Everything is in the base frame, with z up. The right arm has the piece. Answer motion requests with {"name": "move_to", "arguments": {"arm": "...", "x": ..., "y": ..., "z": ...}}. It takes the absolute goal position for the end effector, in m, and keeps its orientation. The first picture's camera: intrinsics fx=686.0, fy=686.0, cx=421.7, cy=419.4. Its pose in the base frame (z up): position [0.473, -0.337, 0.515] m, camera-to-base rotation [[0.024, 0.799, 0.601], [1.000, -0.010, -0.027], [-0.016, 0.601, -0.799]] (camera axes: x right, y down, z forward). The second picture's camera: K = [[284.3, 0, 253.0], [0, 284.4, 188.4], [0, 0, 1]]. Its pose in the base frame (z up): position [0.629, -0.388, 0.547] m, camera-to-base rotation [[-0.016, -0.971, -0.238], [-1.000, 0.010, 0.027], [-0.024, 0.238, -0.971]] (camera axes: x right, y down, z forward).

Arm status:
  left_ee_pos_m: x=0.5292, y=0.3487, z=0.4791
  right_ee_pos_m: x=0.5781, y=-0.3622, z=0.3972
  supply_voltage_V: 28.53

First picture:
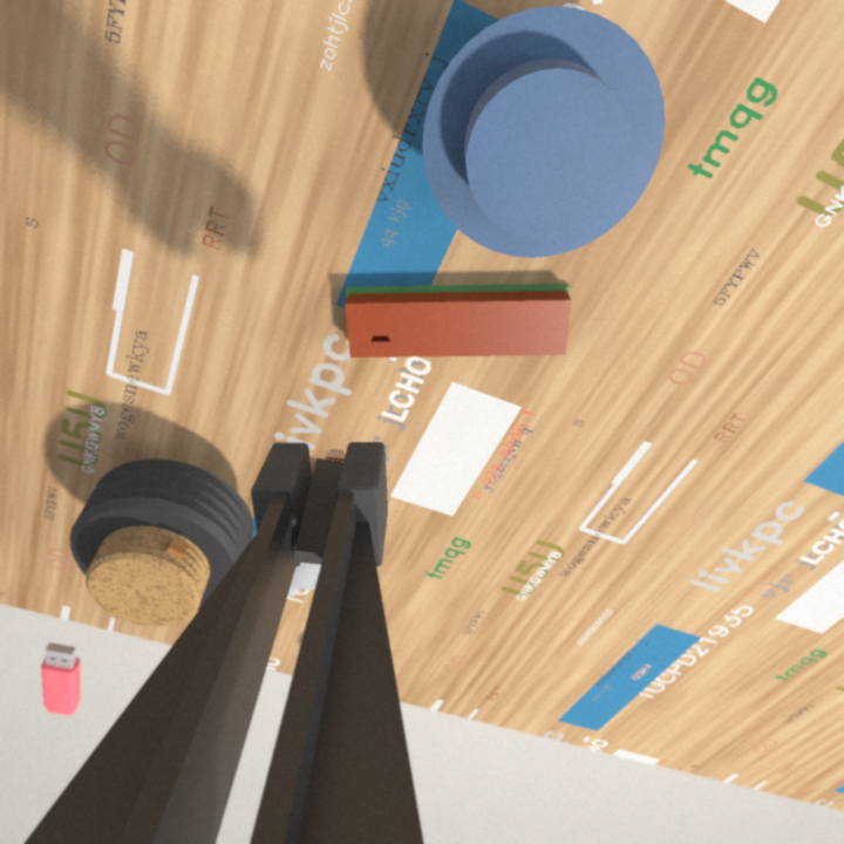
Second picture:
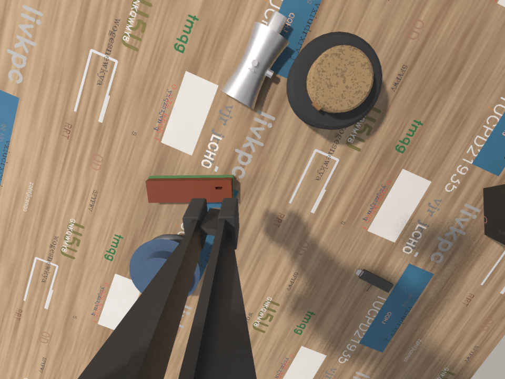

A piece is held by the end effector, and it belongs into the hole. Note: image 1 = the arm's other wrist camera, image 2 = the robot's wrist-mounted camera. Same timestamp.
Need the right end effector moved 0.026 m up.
{"name": "move_to", "arguments": {"arm": "right", "x": 0.5781, "y": -0.3622, "z": 0.4232}}

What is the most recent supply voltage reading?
28.53 V
